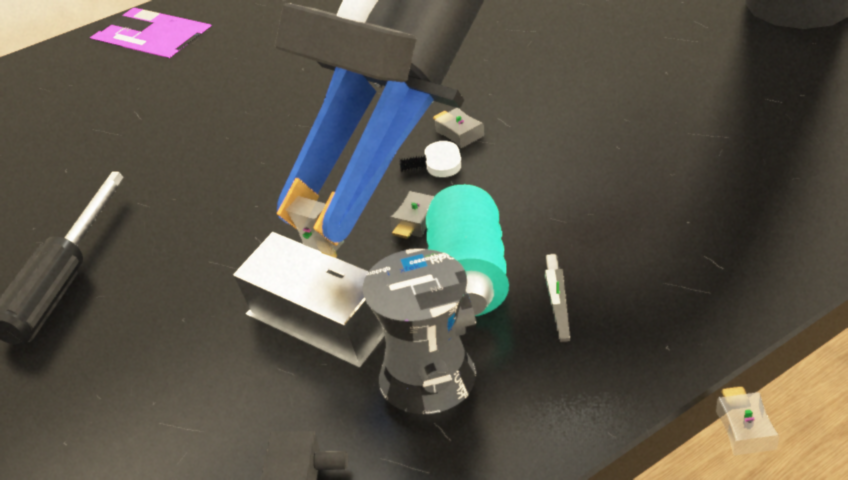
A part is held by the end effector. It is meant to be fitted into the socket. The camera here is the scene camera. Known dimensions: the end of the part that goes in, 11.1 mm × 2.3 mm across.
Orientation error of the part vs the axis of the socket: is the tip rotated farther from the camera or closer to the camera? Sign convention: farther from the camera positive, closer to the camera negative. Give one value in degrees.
-5
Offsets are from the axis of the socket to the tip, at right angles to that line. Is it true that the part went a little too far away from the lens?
Yes
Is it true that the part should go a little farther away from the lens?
No
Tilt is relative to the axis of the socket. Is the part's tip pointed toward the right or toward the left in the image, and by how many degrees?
Toward the right, 5°
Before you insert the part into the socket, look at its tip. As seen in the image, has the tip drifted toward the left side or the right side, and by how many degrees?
The right side, 5 degrees
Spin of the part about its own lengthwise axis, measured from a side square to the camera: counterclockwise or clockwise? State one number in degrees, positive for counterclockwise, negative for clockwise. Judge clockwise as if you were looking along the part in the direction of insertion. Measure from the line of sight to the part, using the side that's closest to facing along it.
34
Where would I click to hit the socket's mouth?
[334, 273]
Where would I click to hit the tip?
[329, 254]
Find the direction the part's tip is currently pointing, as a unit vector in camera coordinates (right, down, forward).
[0.28, 0.69, 0.67]
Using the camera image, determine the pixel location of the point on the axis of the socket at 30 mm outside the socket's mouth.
[321, 235]
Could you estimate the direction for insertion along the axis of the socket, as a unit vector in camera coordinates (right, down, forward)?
[0.18, 0.66, 0.73]
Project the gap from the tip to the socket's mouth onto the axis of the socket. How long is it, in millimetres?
12.1 mm
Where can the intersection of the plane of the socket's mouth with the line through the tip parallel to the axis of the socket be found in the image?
[334, 269]
